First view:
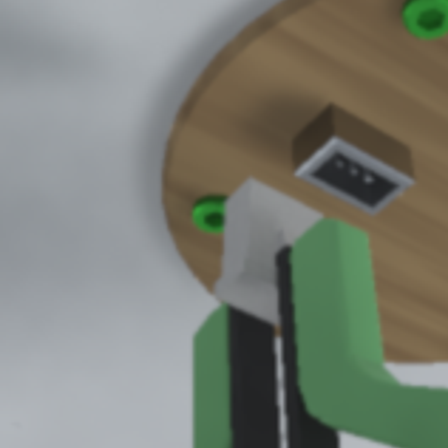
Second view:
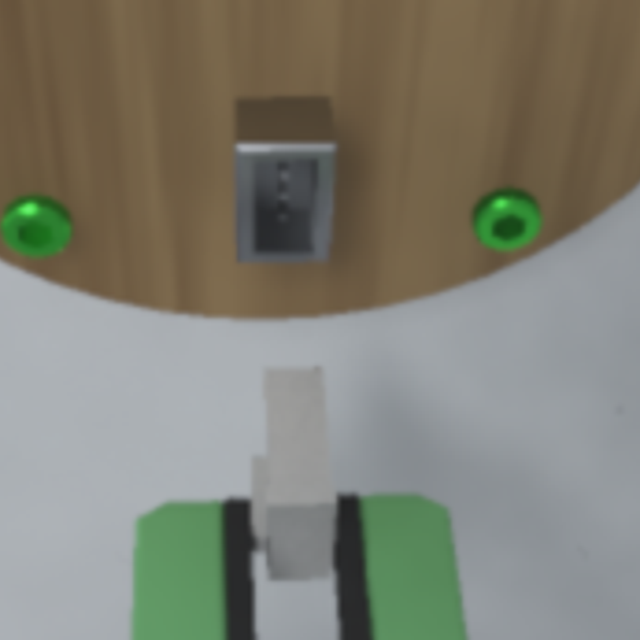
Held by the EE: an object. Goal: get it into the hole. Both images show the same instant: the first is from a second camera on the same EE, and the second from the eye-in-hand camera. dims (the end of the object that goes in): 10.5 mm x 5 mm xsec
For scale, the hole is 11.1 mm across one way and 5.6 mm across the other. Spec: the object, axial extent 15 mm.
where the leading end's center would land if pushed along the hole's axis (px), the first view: (272, 140)
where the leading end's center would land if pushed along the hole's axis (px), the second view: (287, 312)
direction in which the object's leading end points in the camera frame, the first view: [0.04, -0.70, 0.71]
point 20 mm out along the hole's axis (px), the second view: (296, 382)
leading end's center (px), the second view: (293, 402)
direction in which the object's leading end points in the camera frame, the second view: [0.00, -0.78, 0.63]
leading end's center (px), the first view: (274, 206)
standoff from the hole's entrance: 11.1 mm
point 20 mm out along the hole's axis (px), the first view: (368, 303)

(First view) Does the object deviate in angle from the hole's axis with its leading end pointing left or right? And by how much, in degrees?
right, 1.4°

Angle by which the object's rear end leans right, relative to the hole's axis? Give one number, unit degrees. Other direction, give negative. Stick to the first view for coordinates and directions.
-1.4

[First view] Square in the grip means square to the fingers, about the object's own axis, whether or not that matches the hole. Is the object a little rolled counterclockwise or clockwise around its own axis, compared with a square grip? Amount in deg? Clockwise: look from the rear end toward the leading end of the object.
0.0°
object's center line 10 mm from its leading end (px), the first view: (274, 271)

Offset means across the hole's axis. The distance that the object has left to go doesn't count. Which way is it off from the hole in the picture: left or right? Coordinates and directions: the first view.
Left

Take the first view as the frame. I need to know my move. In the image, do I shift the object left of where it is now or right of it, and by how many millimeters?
Right of it, 10.2 mm
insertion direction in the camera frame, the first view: [0.02, -0.72, 0.69]
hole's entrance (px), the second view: (284, 208)

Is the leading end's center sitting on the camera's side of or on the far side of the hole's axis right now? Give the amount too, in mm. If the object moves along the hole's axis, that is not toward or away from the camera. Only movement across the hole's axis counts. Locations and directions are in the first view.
camera's side, 8.5 mm

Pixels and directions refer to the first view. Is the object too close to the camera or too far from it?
Too close
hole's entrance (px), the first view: (355, 180)
